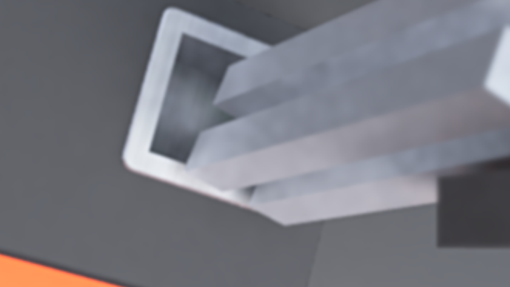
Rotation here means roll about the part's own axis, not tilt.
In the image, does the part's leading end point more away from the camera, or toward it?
Away
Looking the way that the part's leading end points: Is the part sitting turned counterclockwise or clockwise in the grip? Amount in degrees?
Clockwise, 25 degrees
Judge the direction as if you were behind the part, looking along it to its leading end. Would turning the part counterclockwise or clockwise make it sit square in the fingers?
Counterclockwise
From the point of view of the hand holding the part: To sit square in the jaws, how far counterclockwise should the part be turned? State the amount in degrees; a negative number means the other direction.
+25
